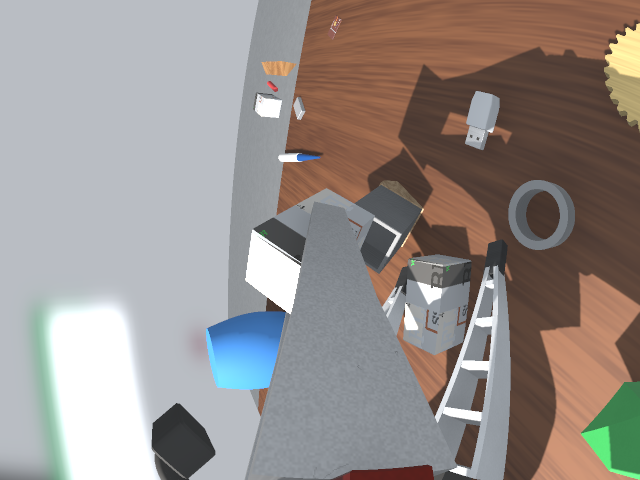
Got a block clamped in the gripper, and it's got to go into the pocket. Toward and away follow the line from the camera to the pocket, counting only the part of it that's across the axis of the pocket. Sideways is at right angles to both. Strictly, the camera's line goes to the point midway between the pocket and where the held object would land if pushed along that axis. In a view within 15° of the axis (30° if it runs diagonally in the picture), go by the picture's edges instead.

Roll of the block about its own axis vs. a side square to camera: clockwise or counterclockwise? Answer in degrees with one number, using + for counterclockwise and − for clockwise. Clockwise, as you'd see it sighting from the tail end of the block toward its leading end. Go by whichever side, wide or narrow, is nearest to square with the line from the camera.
27

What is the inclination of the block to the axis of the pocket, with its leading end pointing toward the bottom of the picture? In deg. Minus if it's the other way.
0

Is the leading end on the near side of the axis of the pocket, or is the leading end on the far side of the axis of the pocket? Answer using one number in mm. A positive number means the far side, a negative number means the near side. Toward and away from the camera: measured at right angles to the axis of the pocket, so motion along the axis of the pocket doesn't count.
-17.1

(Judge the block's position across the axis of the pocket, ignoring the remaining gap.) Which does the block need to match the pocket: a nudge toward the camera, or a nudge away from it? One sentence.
It needs a nudge away from the camera.

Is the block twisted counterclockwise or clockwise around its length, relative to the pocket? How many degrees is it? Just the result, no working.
counterclockwise, 2°

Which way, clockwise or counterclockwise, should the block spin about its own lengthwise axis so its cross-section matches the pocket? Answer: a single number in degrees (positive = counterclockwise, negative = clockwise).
-2
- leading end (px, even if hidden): (342, 223)
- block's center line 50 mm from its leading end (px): (284, 268)
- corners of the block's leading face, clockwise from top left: (328, 189), (373, 215), (356, 256), (315, 230)
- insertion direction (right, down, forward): [0.54, -0.41, 0.74]
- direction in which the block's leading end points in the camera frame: [0.54, -0.41, 0.73]
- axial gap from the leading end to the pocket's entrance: 30.2 mm
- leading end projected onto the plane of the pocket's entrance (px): (366, 205)
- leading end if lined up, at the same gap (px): (344, 262)
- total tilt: 0°
